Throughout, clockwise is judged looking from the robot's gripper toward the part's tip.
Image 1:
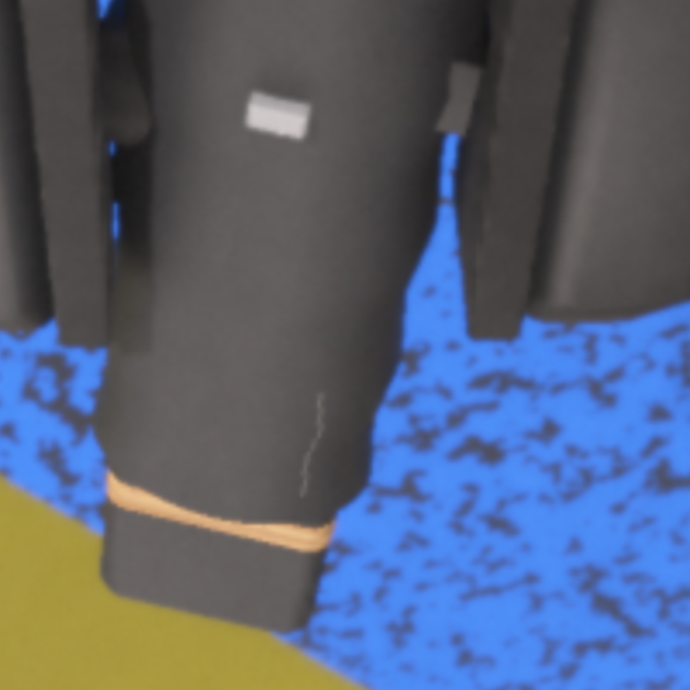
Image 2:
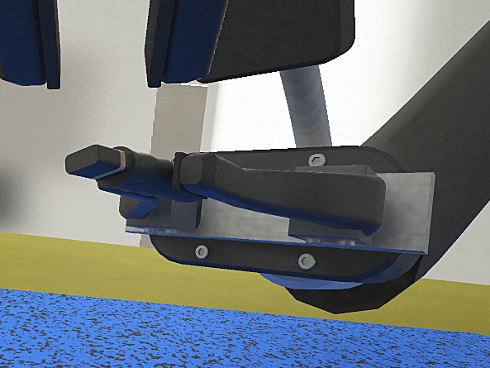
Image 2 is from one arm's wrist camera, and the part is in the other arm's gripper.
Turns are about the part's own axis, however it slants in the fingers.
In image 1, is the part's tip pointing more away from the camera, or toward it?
away
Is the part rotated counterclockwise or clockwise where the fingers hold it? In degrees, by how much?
clockwise, 12°
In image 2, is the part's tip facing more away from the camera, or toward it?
toward
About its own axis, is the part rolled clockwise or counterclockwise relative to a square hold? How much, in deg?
clockwise, 12°
